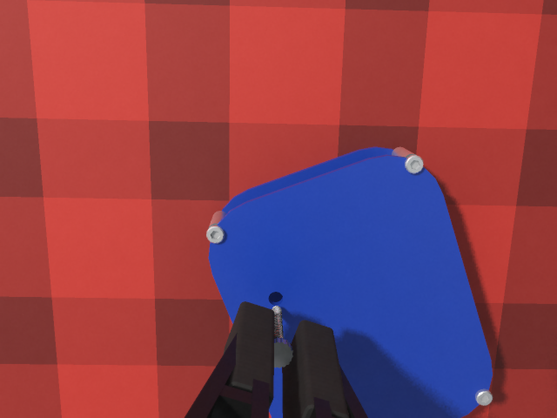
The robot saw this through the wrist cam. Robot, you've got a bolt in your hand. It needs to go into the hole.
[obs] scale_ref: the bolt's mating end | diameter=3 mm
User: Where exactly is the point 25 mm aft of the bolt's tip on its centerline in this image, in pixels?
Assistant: [278, 352]

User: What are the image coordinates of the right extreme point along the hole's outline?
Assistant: [283, 298]

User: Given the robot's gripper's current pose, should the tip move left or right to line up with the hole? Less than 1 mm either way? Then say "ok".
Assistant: ok

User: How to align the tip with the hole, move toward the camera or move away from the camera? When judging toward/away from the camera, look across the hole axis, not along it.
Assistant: Toward

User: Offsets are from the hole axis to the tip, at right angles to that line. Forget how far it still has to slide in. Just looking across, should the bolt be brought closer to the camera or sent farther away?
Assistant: closer

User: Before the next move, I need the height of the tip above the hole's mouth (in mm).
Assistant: 2 mm

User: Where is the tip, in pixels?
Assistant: [276, 310]

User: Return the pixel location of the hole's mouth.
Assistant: [275, 298]

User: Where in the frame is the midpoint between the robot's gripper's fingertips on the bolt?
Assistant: [278, 339]

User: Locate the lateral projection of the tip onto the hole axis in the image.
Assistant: [275, 301]

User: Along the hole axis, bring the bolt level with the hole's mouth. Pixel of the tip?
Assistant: [276, 307]
